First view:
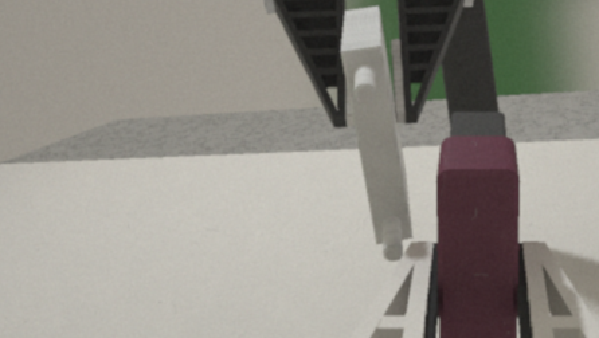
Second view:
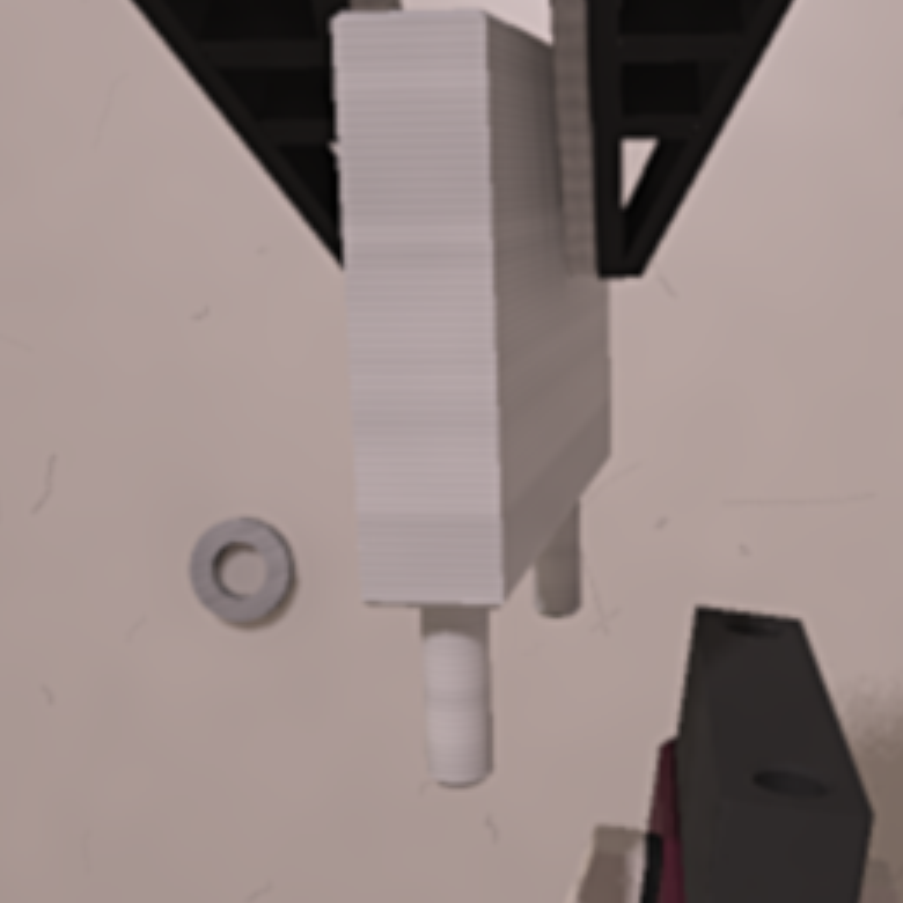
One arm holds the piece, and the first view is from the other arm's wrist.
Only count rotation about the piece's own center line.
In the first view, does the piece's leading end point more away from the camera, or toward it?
toward
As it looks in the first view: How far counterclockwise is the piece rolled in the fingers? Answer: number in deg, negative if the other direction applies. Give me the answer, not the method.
6
